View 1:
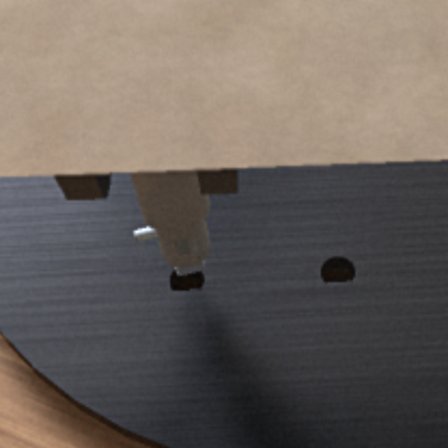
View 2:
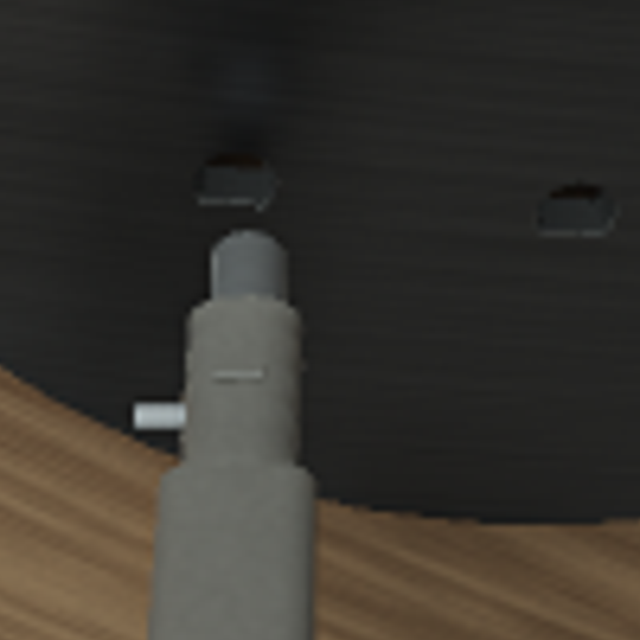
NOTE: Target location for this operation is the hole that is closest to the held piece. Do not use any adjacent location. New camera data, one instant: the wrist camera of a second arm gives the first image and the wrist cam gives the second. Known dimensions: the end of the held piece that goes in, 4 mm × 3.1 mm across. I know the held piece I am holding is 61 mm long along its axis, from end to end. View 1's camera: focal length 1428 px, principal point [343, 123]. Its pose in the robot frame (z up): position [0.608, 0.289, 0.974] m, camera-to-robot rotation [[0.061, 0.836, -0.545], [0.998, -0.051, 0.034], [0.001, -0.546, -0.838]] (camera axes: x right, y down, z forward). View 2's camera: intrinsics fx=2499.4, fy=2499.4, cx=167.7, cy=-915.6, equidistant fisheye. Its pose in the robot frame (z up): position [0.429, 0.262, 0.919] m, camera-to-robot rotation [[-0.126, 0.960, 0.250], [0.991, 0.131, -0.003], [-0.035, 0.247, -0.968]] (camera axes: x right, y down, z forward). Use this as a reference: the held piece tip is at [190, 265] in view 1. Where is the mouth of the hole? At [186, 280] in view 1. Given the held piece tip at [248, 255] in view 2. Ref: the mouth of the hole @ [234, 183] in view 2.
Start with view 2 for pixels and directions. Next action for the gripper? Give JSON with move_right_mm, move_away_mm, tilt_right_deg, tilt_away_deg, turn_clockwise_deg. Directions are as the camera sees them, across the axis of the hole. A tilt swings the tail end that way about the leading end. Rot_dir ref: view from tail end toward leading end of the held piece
{"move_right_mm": -0.8, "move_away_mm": -0.8, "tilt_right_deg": 1, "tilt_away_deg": -4, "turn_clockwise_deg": 11}
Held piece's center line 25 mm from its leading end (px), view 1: [168, 178]
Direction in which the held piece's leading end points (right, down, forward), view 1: [0.00, 0.48, 0.88]
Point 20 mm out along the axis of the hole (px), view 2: [229, 424]
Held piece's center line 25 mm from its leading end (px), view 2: [233, 606]
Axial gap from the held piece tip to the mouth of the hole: 5 mm
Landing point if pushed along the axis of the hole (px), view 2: [249, 194]
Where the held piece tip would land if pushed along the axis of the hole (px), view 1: [194, 284]
